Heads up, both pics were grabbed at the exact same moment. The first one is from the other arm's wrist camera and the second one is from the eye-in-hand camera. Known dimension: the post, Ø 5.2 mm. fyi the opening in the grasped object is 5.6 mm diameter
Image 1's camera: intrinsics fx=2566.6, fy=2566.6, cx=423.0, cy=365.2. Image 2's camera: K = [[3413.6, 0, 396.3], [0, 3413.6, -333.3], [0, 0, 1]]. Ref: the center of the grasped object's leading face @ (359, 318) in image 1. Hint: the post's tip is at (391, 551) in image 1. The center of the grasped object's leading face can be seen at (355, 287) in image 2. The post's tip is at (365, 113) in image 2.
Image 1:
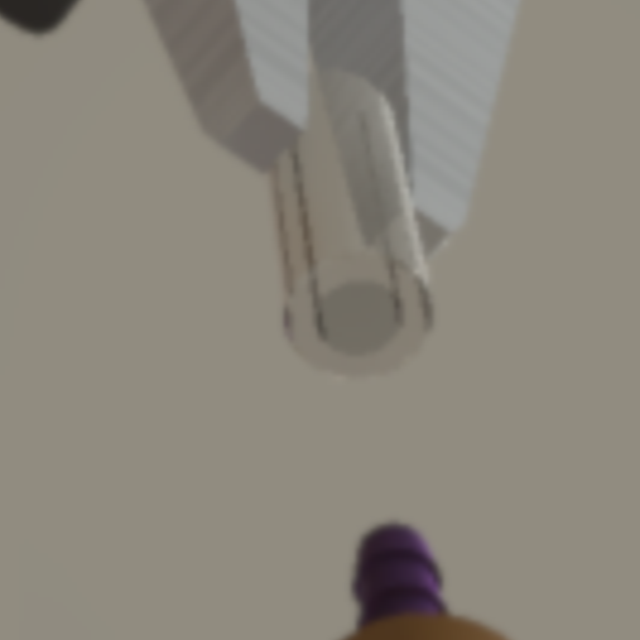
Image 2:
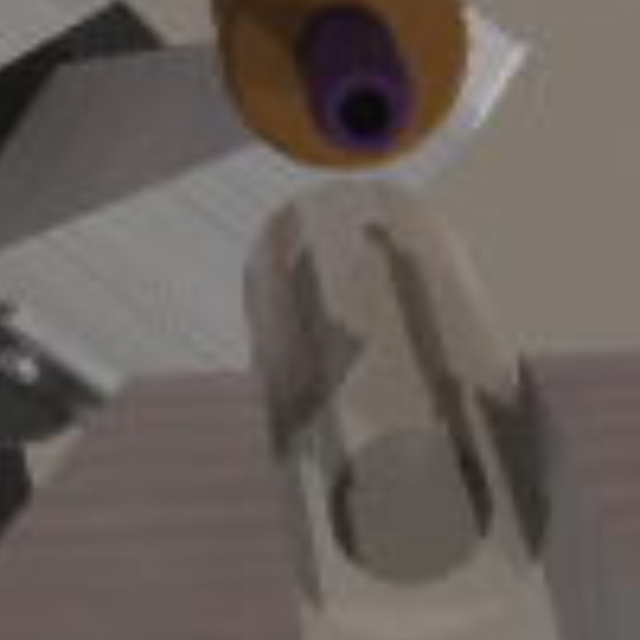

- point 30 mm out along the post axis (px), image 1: (348, 287)
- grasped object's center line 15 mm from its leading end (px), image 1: (340, 205)
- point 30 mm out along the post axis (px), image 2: (422, 294)
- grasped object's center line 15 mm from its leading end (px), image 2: (384, 402)
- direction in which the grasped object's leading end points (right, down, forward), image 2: [-0.08, -0.11, 0.99]
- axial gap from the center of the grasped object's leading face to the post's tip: 21 mm
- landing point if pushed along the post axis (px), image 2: (324, 163)
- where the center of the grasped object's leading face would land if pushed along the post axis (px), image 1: (391, 507)
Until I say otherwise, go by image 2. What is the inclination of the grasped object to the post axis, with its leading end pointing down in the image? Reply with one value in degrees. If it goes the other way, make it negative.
0.0
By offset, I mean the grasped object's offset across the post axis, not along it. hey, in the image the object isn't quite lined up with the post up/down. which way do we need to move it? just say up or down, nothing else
up
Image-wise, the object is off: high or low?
Low
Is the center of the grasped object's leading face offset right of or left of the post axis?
left
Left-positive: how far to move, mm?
-2 mm
